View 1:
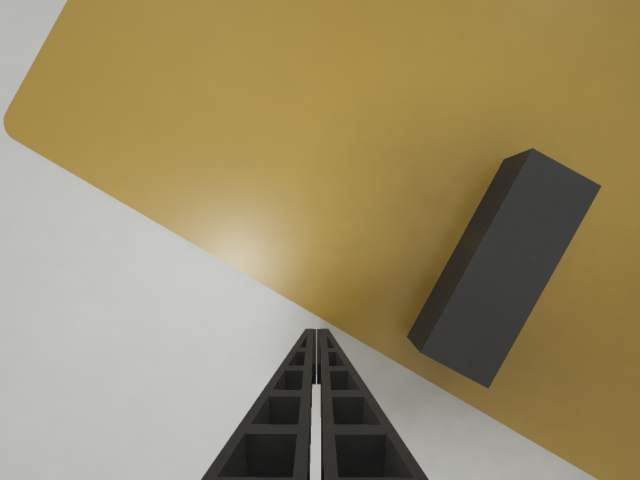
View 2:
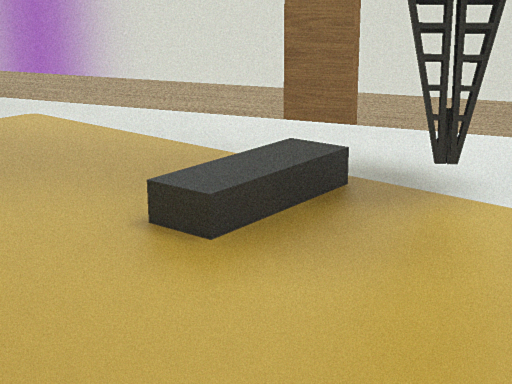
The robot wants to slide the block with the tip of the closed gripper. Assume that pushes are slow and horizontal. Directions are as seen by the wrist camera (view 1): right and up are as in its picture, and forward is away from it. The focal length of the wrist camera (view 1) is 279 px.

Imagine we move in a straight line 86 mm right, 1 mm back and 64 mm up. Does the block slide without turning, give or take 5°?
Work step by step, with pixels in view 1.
The push goes from (316, 337) to (533, 177).
In view 1, it goes mostly right.
The center of mass is at (496, 267). Projected to the push's height, it's at (502, 268).
The push's line passes above the center of mass.
Pushing right, above the center of mass, turns it clockwise.
Answer: No.

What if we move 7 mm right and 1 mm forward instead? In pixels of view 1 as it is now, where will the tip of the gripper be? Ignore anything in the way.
(335, 336)

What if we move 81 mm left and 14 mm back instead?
(88, 350)

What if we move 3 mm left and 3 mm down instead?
(310, 344)

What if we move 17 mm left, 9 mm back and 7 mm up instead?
(270, 325)

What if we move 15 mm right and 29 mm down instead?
(352, 409)
